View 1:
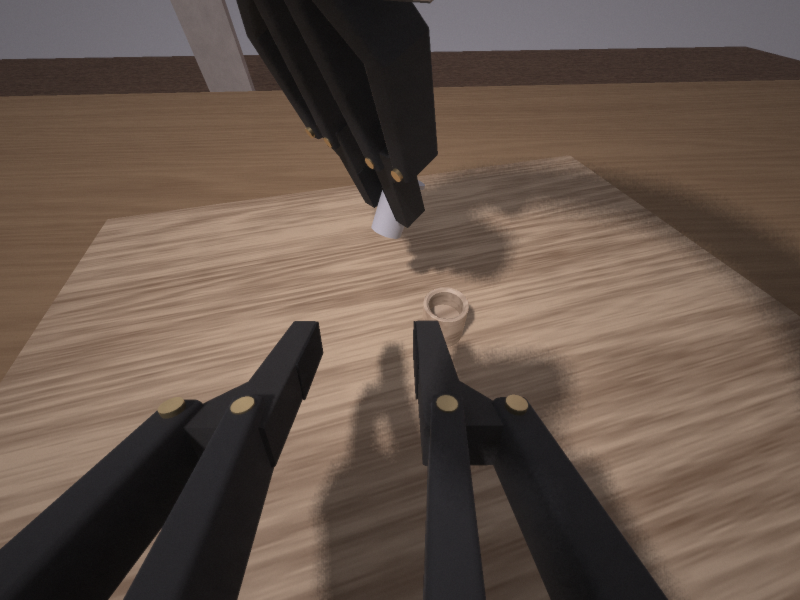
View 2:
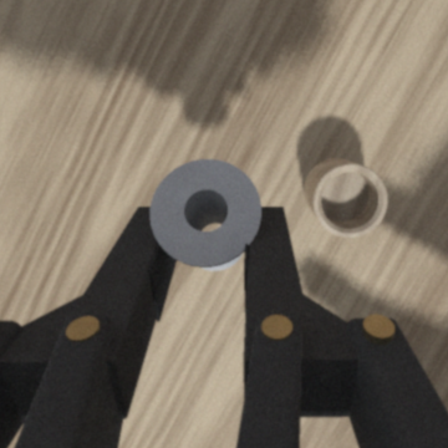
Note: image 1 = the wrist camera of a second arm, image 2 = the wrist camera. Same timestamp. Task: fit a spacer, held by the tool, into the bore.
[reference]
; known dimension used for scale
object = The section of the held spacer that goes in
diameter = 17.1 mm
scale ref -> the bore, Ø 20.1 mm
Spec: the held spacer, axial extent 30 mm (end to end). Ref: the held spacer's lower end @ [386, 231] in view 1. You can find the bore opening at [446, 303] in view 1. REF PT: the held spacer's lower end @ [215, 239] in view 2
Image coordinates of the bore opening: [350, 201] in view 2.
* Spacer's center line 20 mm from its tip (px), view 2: [209, 221]
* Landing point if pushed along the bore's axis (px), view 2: [223, 217]

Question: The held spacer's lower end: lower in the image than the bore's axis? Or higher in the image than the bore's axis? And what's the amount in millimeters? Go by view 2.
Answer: 5.2 mm lower

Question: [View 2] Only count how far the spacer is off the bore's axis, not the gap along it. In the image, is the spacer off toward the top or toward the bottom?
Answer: Bottom
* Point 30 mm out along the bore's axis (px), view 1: [452, 264]
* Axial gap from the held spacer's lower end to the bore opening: 29.0 mm
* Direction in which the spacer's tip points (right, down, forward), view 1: [-0.34, 0.80, 0.50]

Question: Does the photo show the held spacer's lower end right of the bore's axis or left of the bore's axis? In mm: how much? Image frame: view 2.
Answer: 43.9 mm left

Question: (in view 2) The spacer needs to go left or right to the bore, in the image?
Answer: Right
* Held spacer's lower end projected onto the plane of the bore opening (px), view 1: [388, 269]
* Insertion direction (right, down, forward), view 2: [-0.03, -0.13, 0.99]

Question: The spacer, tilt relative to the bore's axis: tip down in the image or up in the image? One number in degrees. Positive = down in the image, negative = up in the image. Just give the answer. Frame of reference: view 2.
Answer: 27

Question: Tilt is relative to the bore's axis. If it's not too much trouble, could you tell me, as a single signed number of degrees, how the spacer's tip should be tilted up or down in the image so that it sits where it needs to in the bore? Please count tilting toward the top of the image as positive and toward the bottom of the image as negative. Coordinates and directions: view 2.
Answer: +27°
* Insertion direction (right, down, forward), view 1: [0.00, 0.64, 0.77]
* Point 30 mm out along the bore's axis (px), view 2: [375, 220]

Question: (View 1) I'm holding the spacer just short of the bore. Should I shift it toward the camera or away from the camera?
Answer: I should shift it toward the camera.

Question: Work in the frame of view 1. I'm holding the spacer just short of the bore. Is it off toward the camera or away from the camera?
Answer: It's off away from the camera.

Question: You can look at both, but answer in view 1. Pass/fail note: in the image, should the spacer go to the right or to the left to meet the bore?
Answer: To the right

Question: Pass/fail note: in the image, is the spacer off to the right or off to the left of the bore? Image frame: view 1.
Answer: Off to the left
